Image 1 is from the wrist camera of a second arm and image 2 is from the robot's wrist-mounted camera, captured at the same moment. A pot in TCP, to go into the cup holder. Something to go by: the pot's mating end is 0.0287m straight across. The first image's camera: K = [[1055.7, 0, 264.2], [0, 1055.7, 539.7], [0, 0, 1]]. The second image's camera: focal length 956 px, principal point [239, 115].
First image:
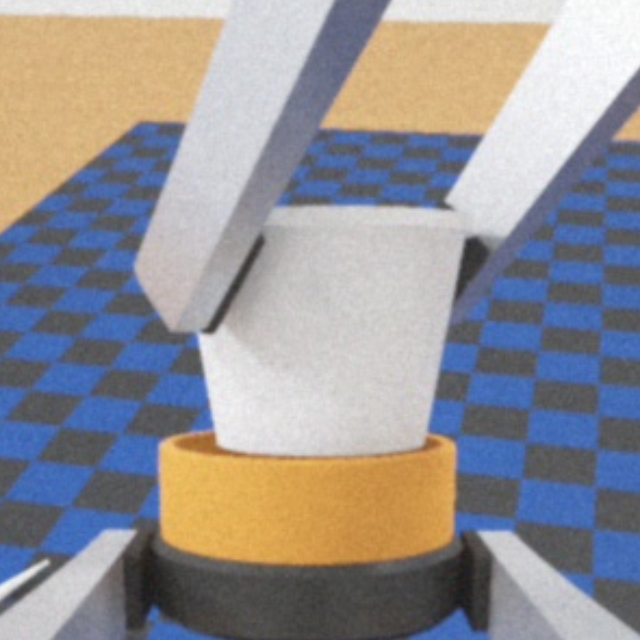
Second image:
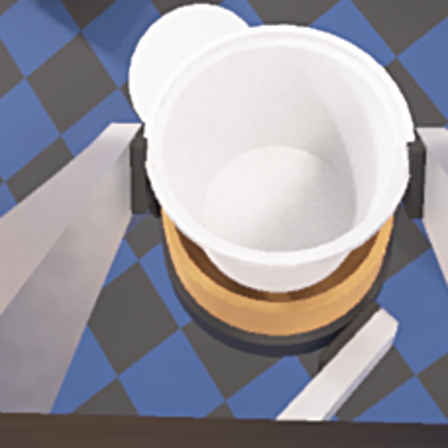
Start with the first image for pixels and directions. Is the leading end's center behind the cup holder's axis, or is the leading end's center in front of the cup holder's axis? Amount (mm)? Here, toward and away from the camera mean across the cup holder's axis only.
2.1 mm in front
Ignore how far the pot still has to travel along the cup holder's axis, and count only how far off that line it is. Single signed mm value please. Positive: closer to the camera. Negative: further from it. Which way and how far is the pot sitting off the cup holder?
2.1
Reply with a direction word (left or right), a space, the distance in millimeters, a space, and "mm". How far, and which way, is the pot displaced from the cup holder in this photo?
right 2.0 mm
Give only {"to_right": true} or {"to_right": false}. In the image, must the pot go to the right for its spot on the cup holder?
{"to_right": false}
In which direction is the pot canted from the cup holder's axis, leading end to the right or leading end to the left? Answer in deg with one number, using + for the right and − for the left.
0.0
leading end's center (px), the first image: [320, 442]
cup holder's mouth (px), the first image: [306, 441]
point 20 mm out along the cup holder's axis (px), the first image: [307, 297]
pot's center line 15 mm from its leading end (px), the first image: [321, 333]
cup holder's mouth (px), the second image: [277, 200]
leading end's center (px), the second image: [277, 214]
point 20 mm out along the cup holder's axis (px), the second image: [278, 150]
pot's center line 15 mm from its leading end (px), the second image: [277, 178]
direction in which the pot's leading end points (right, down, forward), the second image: [0.03, 0.49, 0.87]
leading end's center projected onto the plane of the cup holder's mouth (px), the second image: [277, 215]
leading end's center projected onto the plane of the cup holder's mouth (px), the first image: [320, 443]
